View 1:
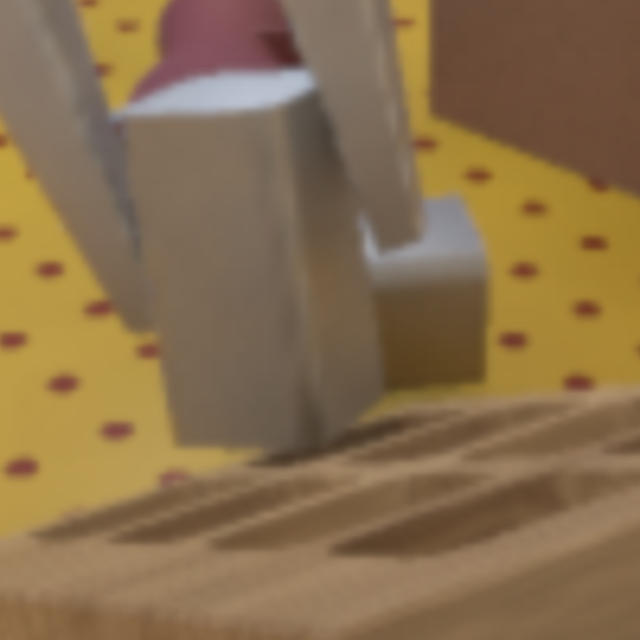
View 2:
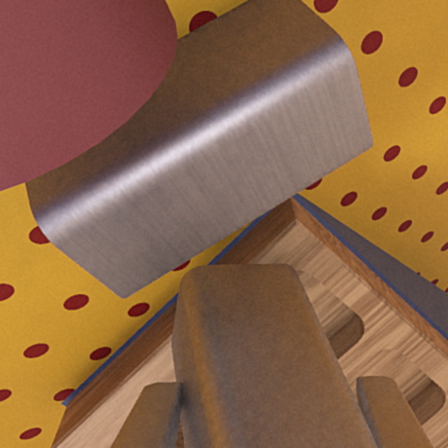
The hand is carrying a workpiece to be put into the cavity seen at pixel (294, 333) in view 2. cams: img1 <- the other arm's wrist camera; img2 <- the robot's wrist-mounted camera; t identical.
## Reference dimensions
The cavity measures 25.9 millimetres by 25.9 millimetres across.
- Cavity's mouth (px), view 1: [354, 438]
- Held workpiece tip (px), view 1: [281, 418]
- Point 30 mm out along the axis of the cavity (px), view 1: [296, 222]
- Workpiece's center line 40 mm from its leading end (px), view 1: [238, 140]
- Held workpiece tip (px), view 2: [234, 310]
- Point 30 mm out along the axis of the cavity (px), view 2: [315, 441]
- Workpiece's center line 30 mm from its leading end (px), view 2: [271, 440]
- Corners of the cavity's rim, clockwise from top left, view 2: [213, 337], [296, 261], [373, 328], [293, 398]
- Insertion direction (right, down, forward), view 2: [-0.12, -0.32, 0.94]
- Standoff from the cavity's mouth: 4 mm
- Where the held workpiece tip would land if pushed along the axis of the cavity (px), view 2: [234, 299]
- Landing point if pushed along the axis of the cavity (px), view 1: [288, 446]

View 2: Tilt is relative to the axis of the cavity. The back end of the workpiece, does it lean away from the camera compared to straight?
Yes

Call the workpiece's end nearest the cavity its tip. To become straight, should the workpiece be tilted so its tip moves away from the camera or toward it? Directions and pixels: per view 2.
It should be tilted so its tip moves away from the camera.

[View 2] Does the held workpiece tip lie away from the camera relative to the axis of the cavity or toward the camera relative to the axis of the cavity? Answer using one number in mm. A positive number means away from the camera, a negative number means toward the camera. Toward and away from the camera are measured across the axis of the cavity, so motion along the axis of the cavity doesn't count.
-11

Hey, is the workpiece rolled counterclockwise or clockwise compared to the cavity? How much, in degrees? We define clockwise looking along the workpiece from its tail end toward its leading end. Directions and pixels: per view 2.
Counterclockwise, 36°

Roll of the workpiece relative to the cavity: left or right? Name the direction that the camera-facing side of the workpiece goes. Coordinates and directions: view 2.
Left

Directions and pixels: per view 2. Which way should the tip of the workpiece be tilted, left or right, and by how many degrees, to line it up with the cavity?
Right, 10 degrees

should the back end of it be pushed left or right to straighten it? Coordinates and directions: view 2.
left

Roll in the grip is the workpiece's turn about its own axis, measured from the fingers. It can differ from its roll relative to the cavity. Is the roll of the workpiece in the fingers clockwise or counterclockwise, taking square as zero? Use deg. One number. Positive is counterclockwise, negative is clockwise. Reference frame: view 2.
-12
